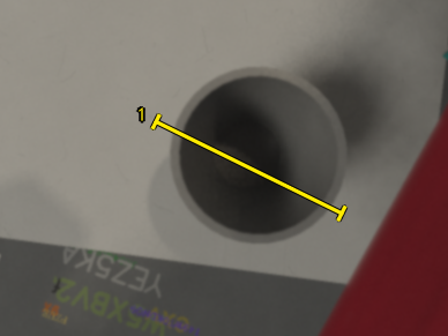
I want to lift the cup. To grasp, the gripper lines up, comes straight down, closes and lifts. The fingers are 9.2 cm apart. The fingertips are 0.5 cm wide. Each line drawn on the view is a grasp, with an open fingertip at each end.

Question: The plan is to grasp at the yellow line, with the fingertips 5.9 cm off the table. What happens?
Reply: It's held firmly, and lifts cleanly.
